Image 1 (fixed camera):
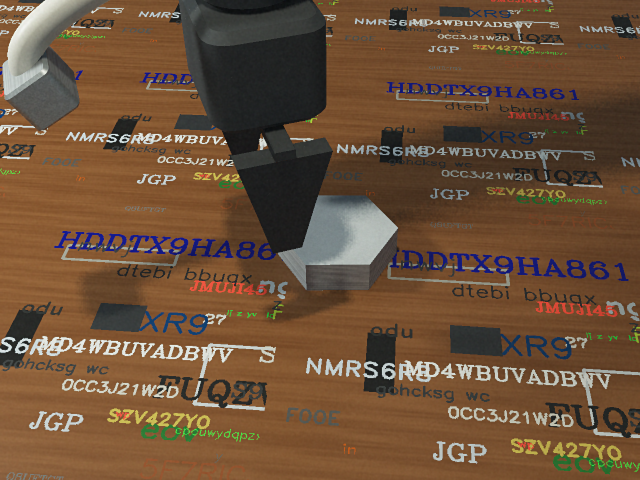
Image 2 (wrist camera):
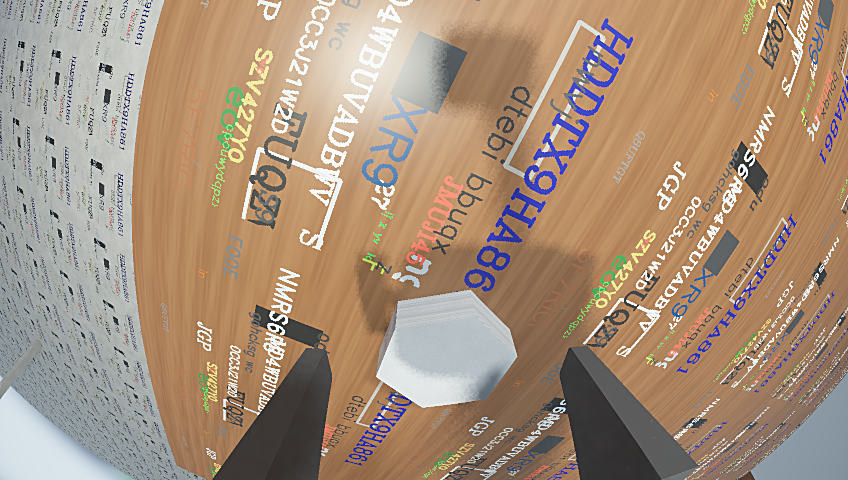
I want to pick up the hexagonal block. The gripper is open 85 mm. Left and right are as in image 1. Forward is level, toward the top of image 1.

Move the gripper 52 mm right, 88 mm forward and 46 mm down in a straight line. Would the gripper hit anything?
Yes
